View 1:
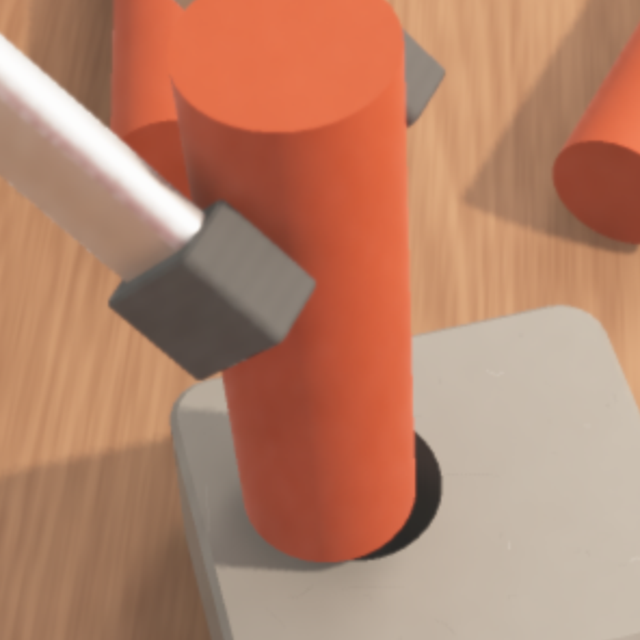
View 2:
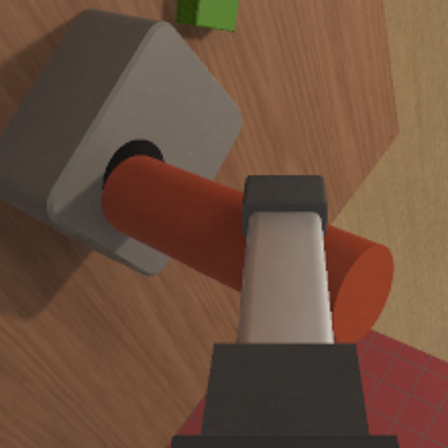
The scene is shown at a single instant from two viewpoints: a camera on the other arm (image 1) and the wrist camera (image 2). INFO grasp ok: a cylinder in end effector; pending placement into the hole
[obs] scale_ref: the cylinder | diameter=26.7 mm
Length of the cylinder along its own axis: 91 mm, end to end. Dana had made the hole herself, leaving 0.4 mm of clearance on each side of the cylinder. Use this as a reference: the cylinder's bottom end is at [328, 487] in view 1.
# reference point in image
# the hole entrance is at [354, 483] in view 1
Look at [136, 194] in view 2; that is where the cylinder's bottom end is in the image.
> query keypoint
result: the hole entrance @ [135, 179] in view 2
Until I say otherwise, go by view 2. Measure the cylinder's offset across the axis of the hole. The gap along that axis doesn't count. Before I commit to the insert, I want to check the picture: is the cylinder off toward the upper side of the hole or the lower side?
It's off toward the lower side in the picture.
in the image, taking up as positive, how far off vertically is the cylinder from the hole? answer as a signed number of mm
-4.6 mm
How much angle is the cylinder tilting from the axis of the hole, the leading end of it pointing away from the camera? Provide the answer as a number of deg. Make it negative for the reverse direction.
+4
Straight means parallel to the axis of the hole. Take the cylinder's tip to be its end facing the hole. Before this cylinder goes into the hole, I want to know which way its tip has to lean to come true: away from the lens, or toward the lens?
Toward the lens
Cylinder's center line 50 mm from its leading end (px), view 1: [308, 280]
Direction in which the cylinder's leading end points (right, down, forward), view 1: [0.06, 0.57, 0.82]
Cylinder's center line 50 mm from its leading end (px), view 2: [245, 242]
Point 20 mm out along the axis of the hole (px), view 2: [178, 195]
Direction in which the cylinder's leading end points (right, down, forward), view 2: [-0.76, -0.31, 0.57]
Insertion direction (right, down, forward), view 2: [-0.80, -0.30, 0.51]
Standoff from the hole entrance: 2.6 mm
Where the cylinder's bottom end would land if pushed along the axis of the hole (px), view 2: [130, 192]
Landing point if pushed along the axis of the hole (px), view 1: [328, 496]
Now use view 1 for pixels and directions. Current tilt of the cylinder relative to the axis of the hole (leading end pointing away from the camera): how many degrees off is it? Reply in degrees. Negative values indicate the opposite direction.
-3
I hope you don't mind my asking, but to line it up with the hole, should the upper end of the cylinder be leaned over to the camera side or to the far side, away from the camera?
Camera side
